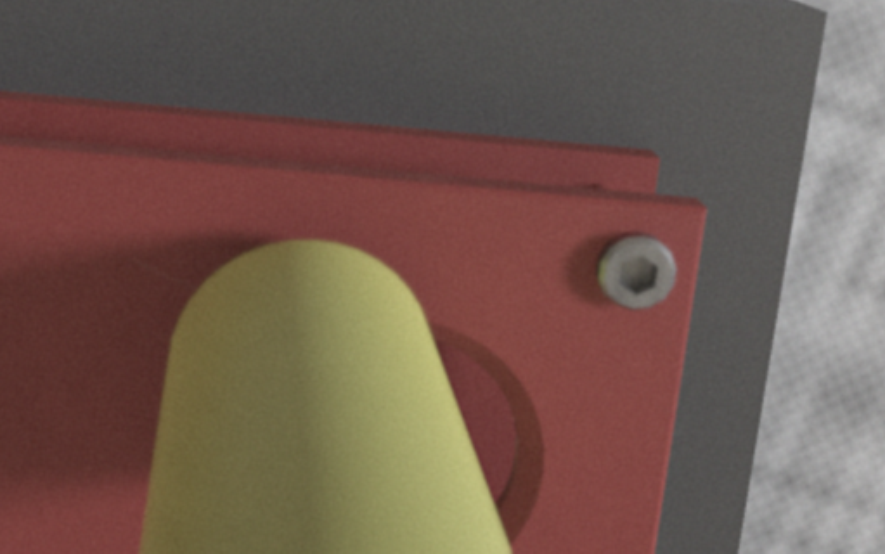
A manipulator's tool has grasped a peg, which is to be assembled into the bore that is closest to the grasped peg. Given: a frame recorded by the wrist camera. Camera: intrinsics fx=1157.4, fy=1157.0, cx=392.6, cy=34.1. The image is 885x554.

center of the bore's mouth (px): [392, 462]
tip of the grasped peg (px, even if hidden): [300, 354]
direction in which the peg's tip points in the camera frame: [-0.12, -0.17, 0.98]
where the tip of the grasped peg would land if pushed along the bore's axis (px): [301, 343]
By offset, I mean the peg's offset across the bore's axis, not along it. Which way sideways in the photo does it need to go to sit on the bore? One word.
right
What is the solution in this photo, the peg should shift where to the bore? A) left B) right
B
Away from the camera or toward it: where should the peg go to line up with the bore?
Away from it
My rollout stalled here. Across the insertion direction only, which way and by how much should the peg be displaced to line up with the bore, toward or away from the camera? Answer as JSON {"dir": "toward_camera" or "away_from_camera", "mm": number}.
{"dir": "away_from_camera", "mm": 11}
